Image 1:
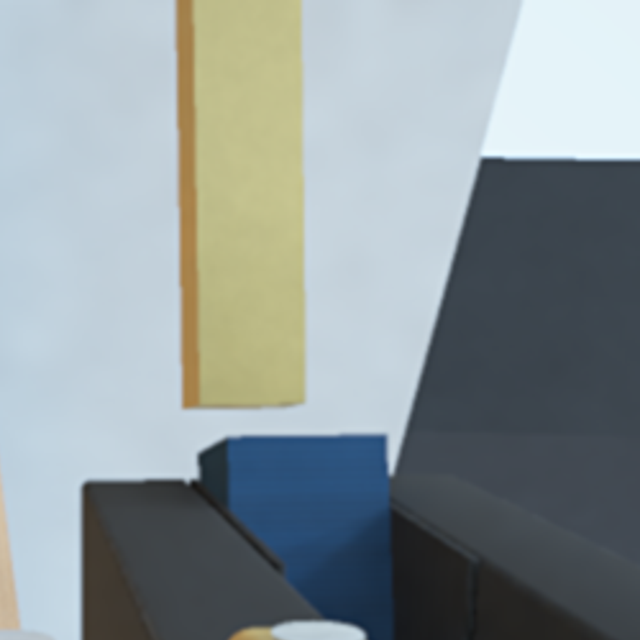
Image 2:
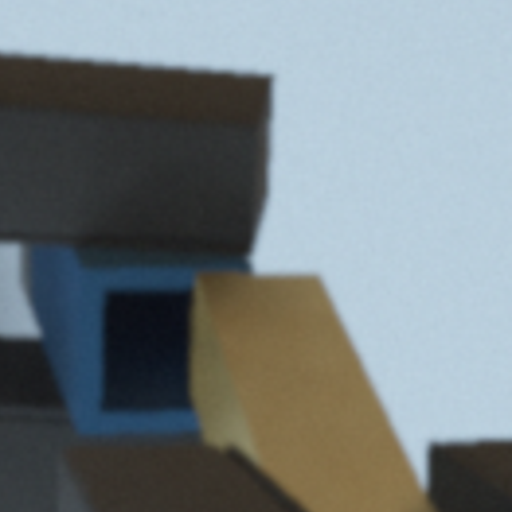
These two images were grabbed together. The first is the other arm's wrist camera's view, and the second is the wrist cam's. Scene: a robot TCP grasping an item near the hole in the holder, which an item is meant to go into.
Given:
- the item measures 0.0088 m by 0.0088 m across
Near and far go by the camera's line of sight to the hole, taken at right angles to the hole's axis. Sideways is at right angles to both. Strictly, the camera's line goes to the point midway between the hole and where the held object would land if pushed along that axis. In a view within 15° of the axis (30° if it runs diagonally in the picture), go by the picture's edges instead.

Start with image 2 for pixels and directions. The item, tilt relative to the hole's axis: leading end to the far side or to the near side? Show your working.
Leading end at (254, 332)
30 mm back along its center line: (310, 478)
If it were straight, that would be at (348, 479)
The difference has a component of 18.9 px to the near side
At about 14.8 px/mm, that's 18.9 / 14.8 = 1.3 mm
Its rear end leans asin(1.3 / 30) = 2° that way, so its leading end points to the far side
So: Far side

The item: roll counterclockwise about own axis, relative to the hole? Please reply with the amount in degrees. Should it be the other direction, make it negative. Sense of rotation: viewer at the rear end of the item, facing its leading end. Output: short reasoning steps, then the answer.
Across its leading end, its midline runs from (193, 331) to (315, 332)
Matched to the hole, that would run from (193, 332) to (315, 332)
So it's rolled about 1° clockwise
So: -1

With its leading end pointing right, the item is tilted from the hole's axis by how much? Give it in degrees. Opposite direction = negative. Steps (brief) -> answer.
Leading end at (254, 332)
30 mm back along its center line: (310, 478)
If it were straight, that would be at (348, 479)
The difference has a component of 32.7 px left
At about 16.43 px/mm, that's 32.7 / 16.43 = 2.0 mm
Its rear end leans asin(2.0 / 30) = 4° that way, so its leading end points right
So: +4

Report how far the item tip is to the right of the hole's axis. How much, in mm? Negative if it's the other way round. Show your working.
Leading end at (254, 332), hole at (165, 350)
Gap along the axis ≈ 3.7 mm
Pushed straight in, it lands at (244, 316)
Its miss has a component of 85.4 px right
Scale that way ≈ 13.8 px/mm
Offset = 85.4 / 13.8 = 6.2 mm
So: +6.2

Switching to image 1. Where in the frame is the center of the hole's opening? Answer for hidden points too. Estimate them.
(288, 443)

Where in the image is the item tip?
(242, 406)

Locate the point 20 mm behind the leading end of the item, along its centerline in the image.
(239, 163)

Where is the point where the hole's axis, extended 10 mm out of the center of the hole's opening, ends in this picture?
(285, 319)

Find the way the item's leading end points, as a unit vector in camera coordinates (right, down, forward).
[0.02, 1.00, 0.07]

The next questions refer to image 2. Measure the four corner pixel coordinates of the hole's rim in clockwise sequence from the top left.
(102, 289), (232, 287), (227, 410), (100, 413)

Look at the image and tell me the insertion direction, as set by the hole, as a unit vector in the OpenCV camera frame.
[-0.13, -0.43, 0.90]

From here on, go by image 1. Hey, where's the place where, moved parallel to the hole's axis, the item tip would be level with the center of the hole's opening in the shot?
(243, 451)

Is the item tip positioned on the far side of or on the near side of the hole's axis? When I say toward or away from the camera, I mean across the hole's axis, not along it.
Far side

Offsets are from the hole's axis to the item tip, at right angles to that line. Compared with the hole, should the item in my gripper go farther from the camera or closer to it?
It should go closer to the camera.

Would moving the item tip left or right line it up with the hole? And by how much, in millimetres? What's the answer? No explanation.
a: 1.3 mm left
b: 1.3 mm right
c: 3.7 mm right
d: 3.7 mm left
c

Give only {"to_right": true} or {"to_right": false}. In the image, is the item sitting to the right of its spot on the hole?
{"to_right": false}
